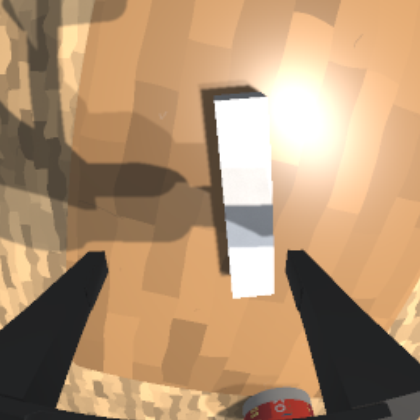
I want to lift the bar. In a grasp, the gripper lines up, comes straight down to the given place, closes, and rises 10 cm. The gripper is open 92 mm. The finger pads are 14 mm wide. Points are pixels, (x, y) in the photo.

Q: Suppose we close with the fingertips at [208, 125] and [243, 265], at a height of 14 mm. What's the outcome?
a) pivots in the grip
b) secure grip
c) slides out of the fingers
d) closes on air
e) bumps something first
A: e
